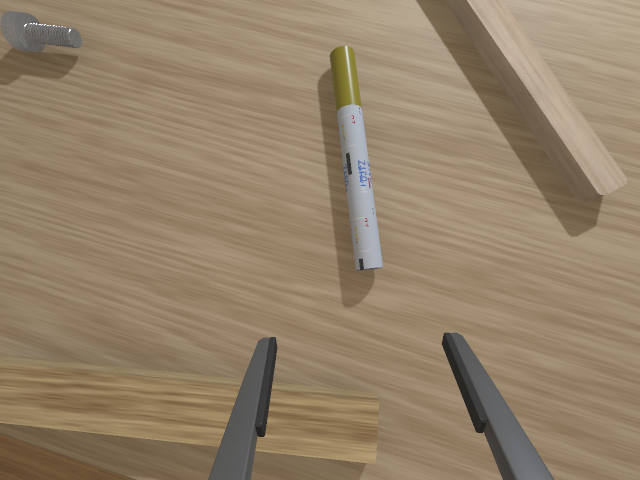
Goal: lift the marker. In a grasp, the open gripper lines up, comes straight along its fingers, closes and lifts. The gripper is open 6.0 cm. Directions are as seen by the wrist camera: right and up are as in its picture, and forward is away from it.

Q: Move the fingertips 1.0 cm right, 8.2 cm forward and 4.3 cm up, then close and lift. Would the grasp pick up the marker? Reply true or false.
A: true
